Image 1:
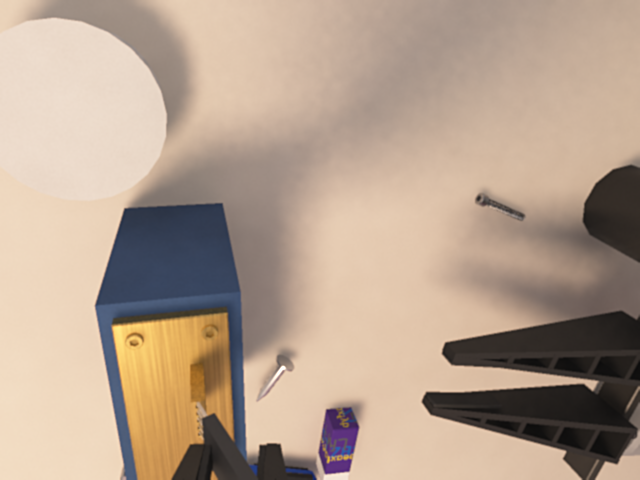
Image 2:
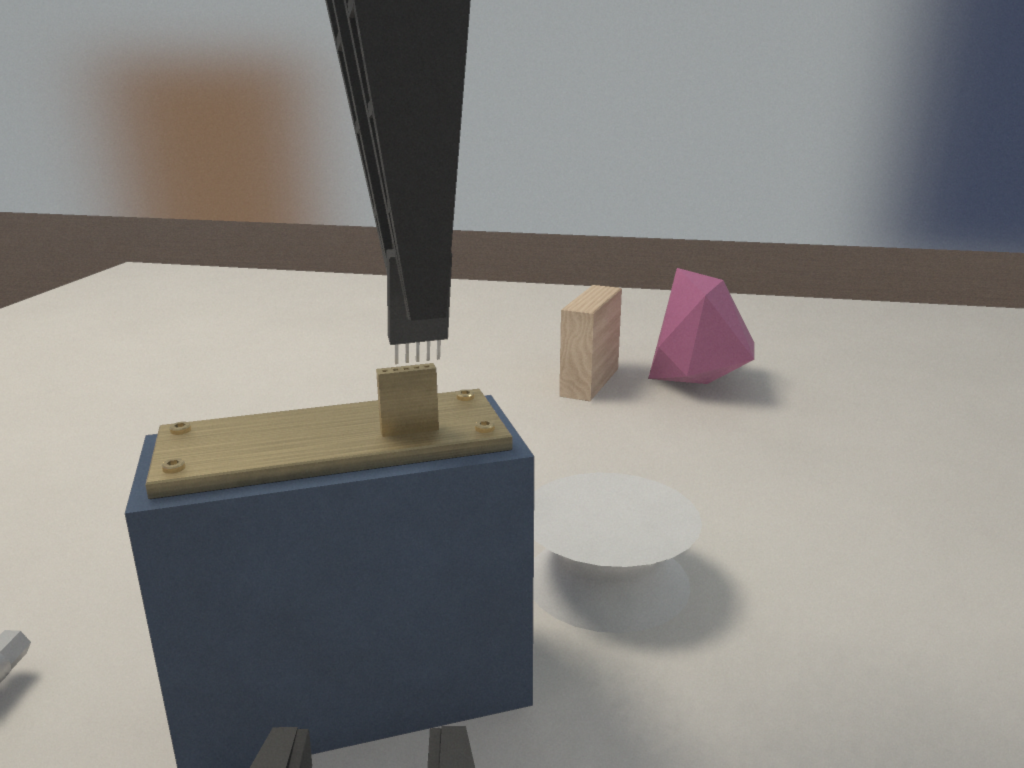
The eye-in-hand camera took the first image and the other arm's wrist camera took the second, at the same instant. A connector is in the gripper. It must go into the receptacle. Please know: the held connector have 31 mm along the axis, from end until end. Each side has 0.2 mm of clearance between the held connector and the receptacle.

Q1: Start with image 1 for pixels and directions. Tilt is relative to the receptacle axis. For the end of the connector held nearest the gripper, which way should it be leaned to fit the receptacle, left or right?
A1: left
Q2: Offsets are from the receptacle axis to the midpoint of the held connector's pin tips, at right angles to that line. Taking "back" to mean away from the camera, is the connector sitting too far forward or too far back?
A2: too far forward
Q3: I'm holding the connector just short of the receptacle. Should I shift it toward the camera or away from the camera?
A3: I should shift it away from the camera.
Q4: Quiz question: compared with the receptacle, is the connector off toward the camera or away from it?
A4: Toward it
